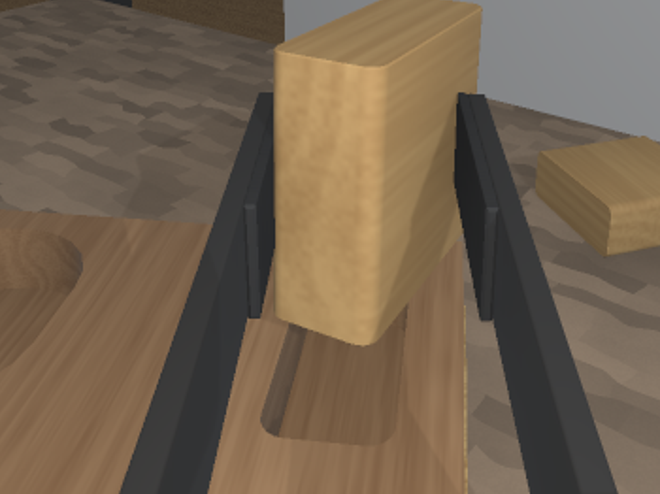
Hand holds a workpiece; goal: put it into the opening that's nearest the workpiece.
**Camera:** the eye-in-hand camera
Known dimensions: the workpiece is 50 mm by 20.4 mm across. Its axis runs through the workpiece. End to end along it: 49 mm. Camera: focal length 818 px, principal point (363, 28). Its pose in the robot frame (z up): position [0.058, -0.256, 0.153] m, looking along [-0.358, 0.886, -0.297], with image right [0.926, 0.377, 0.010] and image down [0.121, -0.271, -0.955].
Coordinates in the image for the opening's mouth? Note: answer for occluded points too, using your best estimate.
(345, 337)

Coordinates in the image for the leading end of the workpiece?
(380, 264)

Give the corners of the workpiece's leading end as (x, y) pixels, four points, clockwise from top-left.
(266, 315), (387, 201), (471, 222), (370, 351)

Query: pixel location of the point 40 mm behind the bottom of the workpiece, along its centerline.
(387, 71)

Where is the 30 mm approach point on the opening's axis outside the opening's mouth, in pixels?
(345, 200)

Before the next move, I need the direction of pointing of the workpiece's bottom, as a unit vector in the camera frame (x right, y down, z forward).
[-0.03, 0.96, 0.26]

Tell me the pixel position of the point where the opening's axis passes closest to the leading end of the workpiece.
(345, 280)

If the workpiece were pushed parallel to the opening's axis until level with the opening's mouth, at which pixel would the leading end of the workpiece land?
(378, 319)

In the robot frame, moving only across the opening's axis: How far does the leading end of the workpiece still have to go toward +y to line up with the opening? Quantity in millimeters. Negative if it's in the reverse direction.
-8

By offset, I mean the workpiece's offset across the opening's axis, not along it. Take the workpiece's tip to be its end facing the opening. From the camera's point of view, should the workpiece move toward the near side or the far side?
Toward the near side.

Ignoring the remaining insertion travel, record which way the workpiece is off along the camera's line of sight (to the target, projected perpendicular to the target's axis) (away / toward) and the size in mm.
Away, 6 mm

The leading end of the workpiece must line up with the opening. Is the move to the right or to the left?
left

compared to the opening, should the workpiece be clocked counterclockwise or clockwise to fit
counterclockwise

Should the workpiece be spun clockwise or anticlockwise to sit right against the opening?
anticlockwise

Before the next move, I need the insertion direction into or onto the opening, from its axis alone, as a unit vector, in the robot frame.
[0.00, 0.00, -1.00]

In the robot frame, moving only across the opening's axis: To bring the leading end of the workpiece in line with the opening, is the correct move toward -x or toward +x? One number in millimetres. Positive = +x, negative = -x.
-4

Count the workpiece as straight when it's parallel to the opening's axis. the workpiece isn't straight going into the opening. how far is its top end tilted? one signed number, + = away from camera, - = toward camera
+2°

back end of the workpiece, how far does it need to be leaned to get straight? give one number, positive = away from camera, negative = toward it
-2°

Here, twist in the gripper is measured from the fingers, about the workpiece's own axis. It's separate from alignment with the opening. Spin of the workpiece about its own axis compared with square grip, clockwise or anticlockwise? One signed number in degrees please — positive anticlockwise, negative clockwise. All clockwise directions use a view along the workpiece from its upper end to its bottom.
-26

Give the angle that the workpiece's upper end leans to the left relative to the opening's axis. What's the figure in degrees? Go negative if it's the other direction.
-1

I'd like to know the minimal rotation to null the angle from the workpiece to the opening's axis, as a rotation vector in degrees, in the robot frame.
[2, 0, 0]
